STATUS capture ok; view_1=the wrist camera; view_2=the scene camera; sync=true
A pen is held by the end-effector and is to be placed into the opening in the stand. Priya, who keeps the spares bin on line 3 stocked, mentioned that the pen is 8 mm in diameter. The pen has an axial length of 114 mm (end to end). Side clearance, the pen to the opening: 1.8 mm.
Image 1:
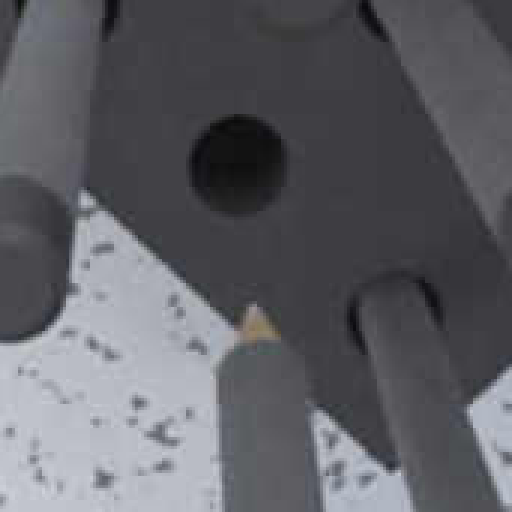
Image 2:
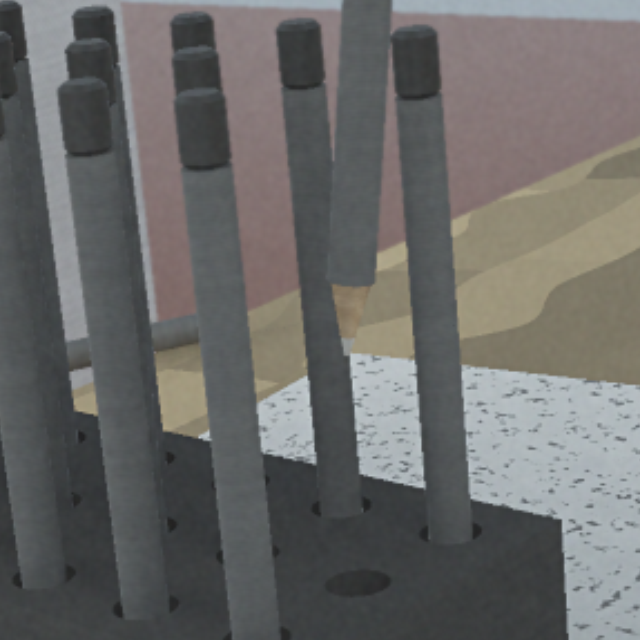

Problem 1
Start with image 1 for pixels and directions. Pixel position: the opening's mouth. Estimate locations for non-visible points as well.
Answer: (238, 166)
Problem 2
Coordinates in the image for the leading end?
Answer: (253, 308)
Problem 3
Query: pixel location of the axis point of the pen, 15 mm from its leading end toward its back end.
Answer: (262, 391)
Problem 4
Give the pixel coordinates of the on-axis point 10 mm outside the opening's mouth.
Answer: (242, 192)
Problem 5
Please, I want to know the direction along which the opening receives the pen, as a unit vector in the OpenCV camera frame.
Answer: [0.00, -0.50, 0.86]
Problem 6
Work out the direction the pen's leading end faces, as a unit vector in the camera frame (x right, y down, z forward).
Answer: [-0.01, -0.62, 0.79]
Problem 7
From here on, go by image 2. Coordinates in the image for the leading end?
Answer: (347, 355)
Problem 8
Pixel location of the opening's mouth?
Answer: (357, 583)
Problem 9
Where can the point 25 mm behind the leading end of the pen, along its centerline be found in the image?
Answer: (355, 208)
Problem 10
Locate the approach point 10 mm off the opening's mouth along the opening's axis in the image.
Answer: (353, 529)
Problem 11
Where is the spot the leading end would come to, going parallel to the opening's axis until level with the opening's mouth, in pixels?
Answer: (366, 582)
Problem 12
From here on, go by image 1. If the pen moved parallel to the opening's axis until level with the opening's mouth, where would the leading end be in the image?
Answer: (236, 180)
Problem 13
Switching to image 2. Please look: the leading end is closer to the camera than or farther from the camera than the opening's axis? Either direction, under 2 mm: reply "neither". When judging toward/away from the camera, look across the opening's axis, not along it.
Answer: neither
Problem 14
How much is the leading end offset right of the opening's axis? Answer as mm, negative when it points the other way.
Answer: +2
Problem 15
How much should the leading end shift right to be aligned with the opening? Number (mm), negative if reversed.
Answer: -2
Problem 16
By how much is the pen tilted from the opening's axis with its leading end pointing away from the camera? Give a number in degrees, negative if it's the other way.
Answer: 0
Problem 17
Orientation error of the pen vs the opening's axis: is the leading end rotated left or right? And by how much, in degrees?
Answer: 8° left
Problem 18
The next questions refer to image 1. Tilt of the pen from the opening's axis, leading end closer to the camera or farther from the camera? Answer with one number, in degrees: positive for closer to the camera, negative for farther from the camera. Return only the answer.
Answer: +8
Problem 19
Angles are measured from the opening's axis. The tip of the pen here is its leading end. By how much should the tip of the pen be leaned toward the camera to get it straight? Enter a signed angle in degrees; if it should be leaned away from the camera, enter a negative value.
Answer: -8°
